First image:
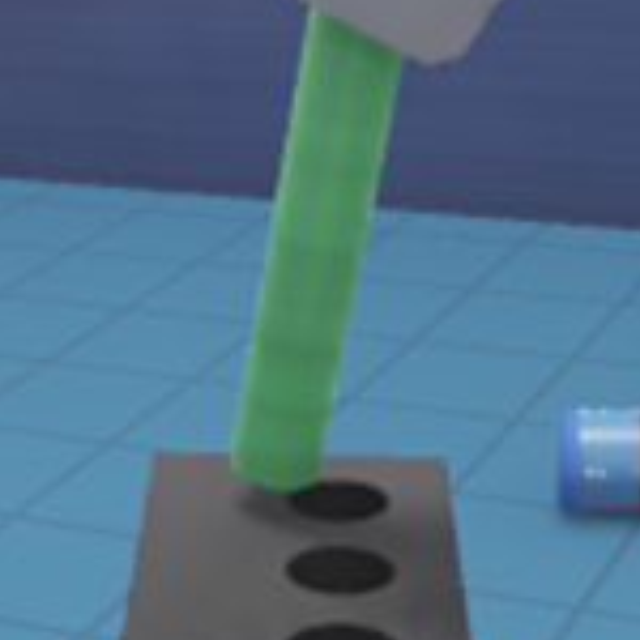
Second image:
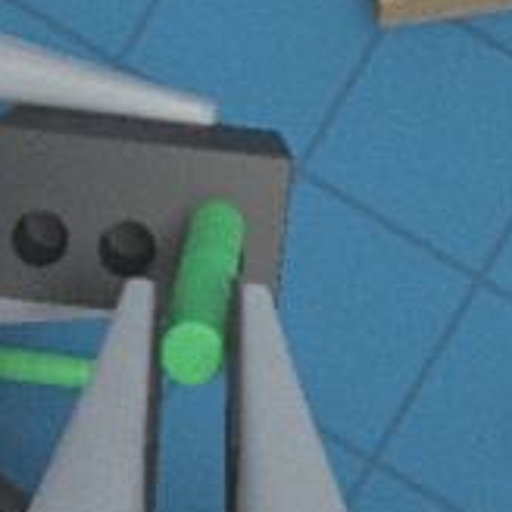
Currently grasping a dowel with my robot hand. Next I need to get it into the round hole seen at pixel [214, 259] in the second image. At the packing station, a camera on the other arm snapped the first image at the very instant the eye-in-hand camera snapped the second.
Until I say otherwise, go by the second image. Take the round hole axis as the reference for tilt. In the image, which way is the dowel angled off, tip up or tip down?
Tip up
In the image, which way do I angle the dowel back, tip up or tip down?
Tip down
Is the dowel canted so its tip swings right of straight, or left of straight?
Right
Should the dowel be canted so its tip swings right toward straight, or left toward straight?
Left
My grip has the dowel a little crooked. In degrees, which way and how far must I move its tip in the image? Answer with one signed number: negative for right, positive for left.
4°
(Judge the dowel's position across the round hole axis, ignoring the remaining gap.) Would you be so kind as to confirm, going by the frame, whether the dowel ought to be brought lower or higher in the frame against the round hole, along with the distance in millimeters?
Lower, 4.7 mm
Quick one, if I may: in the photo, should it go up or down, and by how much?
Down, 4.7 mm
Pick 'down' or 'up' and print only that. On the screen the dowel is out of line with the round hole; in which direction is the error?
up
